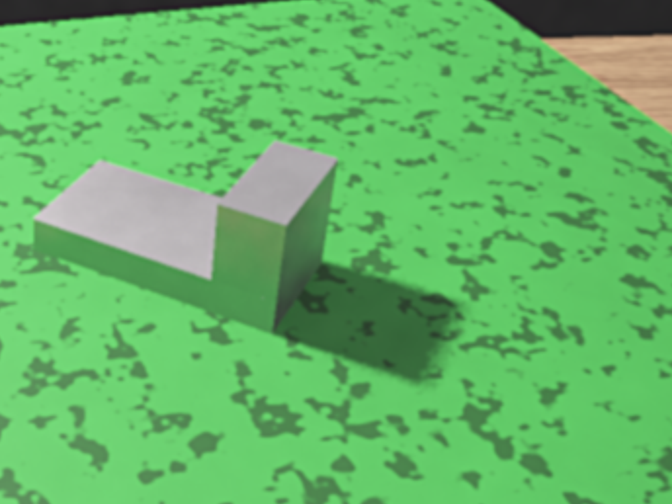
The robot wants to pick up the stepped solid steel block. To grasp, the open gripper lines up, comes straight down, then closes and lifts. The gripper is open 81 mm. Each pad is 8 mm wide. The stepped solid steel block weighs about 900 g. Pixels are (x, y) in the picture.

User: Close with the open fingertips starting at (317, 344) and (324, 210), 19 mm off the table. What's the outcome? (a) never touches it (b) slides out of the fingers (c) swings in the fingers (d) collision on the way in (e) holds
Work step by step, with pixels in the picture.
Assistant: Way in: clear.
The fingers overlap it by 28 mm from their tips.
They meet a corner or a slope.
That's too steep for friction to hold.
Answer: b
